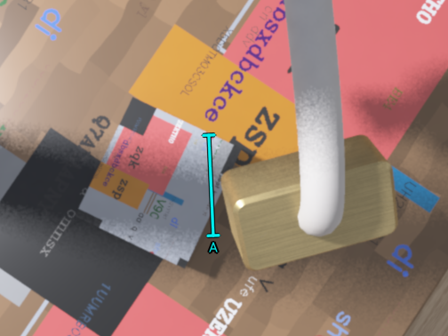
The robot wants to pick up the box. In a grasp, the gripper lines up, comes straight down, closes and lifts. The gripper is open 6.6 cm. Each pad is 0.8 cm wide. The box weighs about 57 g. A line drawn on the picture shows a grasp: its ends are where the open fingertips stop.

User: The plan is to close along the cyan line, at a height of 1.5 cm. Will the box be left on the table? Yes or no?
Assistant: Yes
